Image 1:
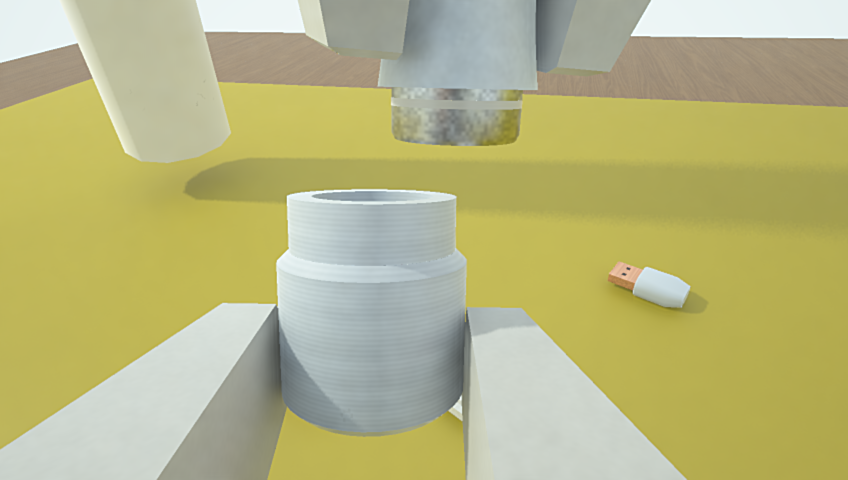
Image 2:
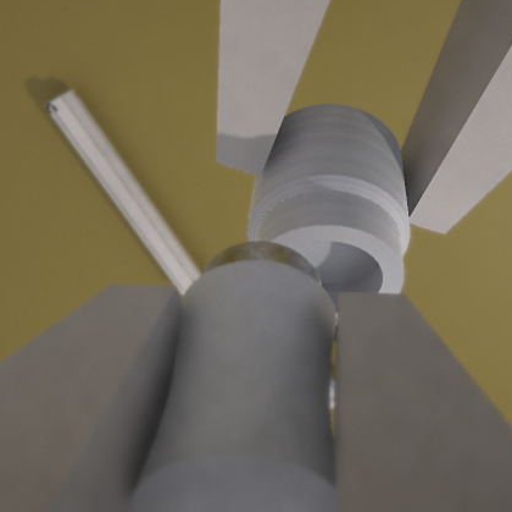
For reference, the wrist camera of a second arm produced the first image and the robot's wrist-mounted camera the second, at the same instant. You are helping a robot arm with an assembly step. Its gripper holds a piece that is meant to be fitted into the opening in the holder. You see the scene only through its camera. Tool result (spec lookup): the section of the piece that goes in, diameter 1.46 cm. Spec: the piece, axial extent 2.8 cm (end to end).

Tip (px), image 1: (454, 138)
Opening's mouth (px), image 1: (373, 195)
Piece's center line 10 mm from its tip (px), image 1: (458, 46)
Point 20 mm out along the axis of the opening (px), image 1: (372, 26)
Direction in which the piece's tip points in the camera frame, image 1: [-0.02, 0.95, 0.30]
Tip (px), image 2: (261, 286)
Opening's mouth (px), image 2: (327, 279)
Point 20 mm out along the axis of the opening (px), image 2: (324, 416)
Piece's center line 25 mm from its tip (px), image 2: (242, 484)
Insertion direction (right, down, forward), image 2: [0.03, -0.69, 0.72]
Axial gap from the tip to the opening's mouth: 0.70 cm
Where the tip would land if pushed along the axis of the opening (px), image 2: (266, 244)
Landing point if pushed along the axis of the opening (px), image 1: (453, 199)

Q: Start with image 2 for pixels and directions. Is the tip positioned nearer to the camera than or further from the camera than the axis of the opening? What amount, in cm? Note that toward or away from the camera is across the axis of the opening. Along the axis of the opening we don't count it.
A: Nearer, 0.62 cm

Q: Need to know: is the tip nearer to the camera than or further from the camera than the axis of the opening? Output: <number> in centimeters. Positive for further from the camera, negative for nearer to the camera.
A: -0.62

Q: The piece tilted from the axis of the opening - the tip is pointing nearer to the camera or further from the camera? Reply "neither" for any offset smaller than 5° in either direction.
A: Further

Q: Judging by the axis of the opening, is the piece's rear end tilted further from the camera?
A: No

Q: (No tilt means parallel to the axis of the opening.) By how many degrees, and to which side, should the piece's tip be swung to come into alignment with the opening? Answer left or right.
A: 2 degrees, right

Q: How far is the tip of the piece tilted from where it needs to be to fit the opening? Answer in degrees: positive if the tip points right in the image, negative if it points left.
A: -2°

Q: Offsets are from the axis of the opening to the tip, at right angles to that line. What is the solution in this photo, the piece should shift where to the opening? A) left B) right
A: B

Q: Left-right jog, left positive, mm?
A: -8.4 mm
